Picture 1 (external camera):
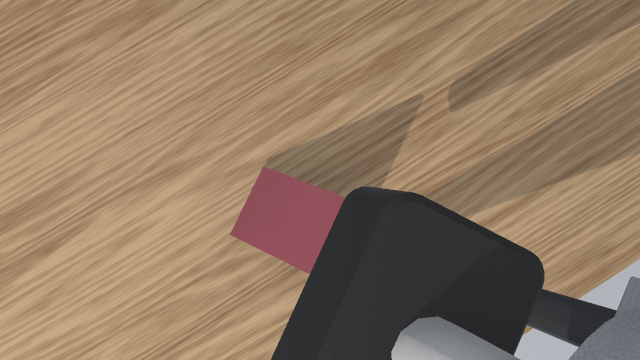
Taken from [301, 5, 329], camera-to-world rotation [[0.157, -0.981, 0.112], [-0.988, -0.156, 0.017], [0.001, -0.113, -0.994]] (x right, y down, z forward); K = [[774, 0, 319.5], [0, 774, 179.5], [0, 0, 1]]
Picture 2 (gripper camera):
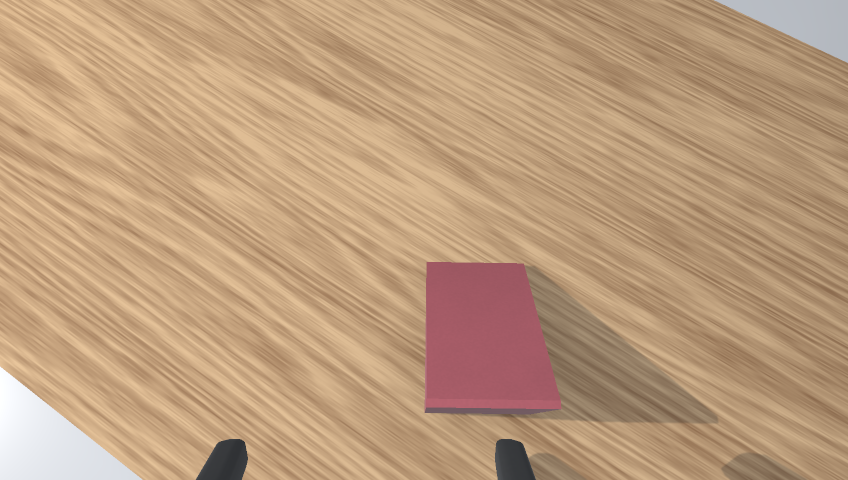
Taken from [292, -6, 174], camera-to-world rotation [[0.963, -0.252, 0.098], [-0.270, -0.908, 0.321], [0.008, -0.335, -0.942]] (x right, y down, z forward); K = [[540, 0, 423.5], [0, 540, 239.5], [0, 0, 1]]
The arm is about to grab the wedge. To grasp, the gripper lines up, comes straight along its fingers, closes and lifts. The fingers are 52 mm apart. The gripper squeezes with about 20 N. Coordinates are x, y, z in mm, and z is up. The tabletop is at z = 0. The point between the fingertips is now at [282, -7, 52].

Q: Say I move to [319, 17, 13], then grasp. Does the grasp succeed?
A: Yes.
